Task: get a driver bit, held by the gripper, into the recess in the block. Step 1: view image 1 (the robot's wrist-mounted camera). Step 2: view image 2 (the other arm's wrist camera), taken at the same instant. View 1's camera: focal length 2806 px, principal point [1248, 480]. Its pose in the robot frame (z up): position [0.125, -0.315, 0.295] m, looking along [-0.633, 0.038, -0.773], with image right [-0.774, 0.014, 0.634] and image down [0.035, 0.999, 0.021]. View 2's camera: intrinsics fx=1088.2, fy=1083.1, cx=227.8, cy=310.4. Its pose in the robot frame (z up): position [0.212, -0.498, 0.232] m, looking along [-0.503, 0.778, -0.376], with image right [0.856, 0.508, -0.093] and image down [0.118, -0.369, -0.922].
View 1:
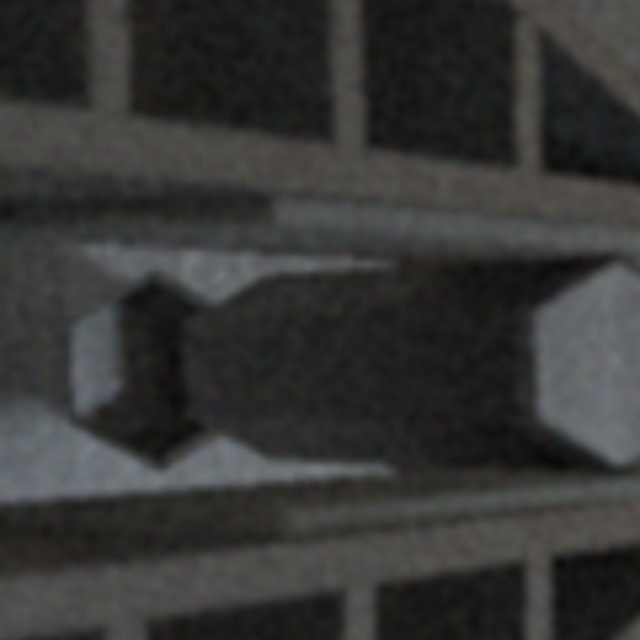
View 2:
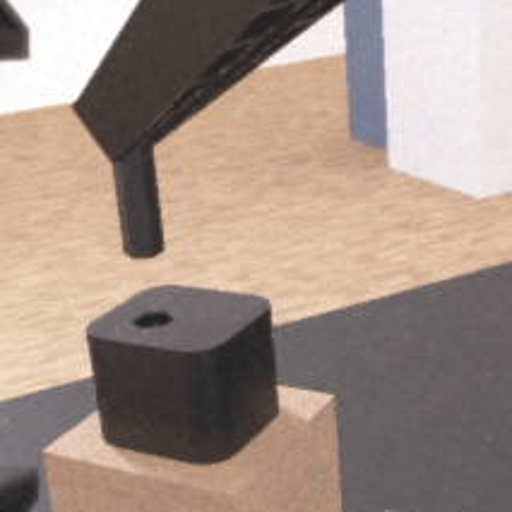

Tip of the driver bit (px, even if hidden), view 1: [262, 367]
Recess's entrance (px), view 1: [158, 370]
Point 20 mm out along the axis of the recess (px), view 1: [294, 367]
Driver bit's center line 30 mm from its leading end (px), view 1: [521, 365]
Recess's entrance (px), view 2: [153, 318]
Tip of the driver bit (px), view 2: [144, 254]
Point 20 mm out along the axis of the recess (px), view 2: [142, 235]
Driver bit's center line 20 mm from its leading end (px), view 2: [133, 166]
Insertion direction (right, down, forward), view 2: [0.09, 0.92, 0.38]
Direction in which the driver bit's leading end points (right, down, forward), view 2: [0.09, 0.92, 0.37]
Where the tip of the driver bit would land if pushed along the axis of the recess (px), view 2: [153, 318]
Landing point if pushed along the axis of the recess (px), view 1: [159, 370]

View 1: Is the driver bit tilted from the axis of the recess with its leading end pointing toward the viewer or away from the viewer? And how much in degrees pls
0.0 degrees

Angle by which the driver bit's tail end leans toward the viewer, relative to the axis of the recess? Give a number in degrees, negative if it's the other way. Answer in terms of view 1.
0.0

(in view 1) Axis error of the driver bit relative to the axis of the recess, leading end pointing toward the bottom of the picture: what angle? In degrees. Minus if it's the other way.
-0.4

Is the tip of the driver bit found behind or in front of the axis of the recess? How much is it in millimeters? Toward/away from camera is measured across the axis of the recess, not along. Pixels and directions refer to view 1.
Behind, 0.1 mm

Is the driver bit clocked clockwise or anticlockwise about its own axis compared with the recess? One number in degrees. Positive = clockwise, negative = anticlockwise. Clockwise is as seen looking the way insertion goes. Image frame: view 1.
0.0
